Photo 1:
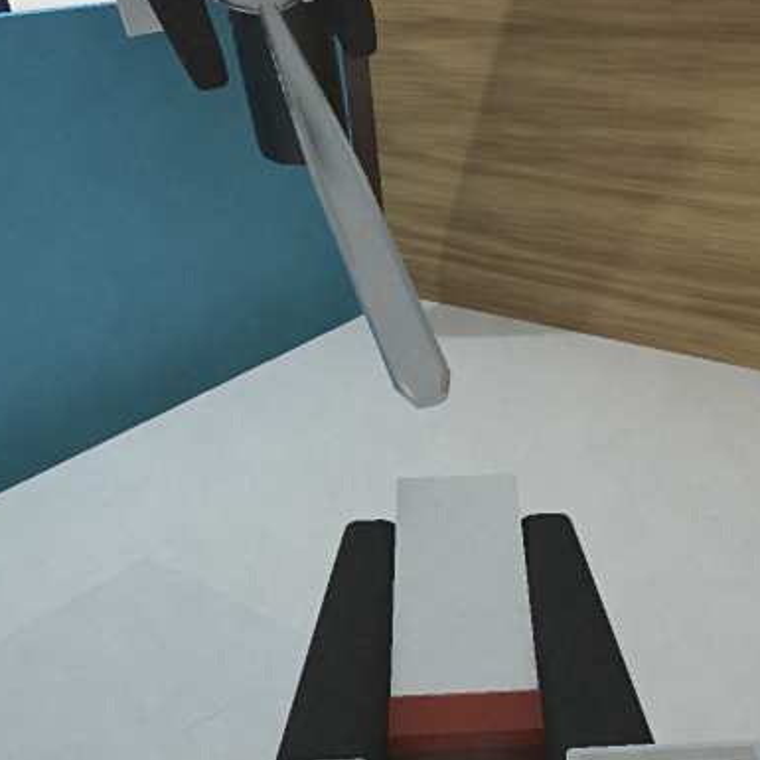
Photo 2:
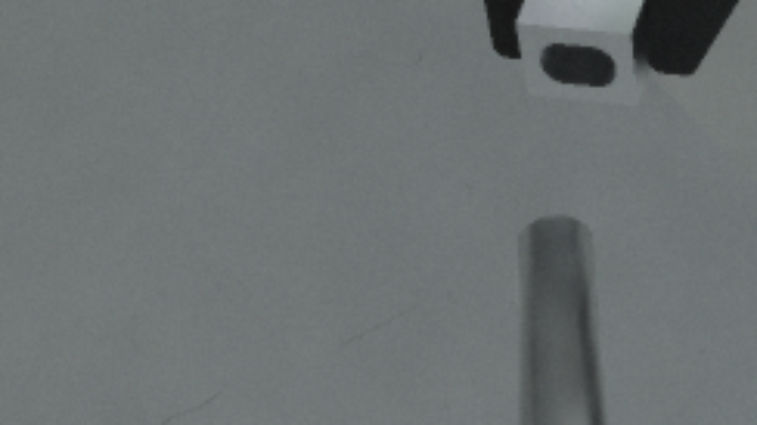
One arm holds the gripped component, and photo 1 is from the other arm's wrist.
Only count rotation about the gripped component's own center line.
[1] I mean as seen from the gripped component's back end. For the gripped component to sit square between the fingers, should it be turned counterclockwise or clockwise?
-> clockwise
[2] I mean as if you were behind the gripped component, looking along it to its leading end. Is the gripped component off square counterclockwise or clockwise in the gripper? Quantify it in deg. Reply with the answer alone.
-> counterclockwise, 5°
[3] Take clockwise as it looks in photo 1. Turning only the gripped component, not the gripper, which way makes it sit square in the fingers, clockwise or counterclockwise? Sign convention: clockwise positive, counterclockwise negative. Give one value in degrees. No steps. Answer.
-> -5
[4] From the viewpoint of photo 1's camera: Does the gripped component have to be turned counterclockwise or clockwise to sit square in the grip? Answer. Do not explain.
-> counterclockwise
